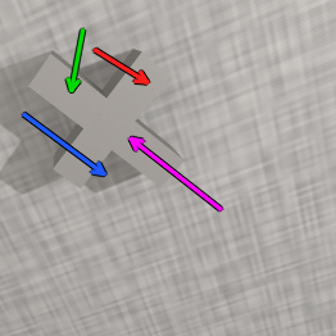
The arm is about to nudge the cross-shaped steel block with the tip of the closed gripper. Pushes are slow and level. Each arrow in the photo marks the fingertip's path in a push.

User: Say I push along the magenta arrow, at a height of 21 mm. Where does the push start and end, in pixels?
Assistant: From [220, 209] to [131, 138]

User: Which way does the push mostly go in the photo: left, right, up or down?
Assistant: left

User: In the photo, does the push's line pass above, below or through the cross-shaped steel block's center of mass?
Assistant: Through it

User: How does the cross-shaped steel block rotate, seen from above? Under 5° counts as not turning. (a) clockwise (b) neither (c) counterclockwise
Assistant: b
